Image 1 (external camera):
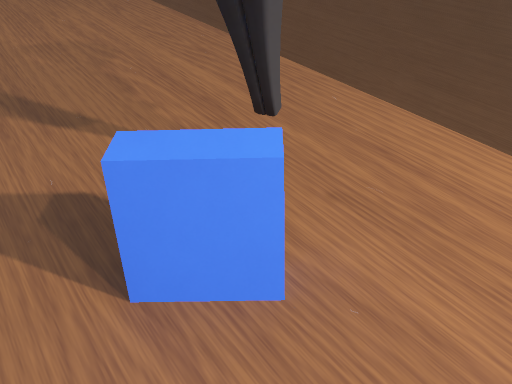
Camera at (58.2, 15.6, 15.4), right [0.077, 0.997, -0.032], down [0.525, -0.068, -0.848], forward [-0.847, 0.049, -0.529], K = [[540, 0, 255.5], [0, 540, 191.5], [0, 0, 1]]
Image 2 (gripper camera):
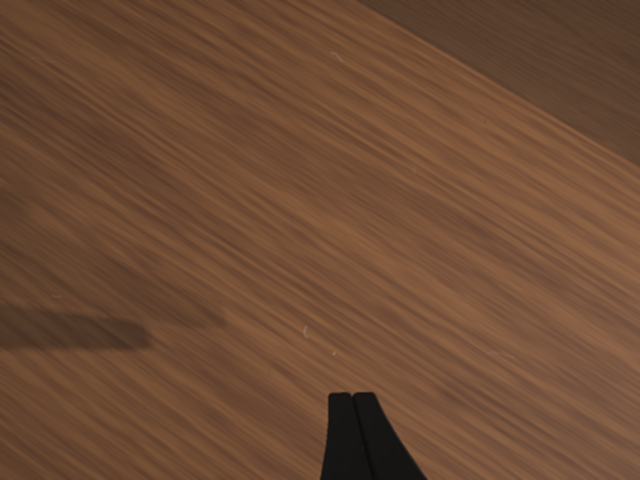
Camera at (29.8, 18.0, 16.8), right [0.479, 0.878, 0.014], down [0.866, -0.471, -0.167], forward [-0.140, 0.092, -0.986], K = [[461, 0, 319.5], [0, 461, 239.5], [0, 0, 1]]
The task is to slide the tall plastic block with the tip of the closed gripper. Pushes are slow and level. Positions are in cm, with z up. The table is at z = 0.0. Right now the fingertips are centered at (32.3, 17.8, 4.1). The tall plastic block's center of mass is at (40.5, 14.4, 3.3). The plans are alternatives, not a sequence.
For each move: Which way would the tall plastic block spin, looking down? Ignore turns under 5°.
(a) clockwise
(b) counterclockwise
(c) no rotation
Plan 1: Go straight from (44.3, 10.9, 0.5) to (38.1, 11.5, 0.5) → a
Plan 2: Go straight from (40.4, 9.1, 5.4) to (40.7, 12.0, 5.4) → c
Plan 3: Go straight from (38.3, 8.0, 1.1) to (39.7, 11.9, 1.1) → c
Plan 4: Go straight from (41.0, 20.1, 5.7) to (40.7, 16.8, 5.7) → c
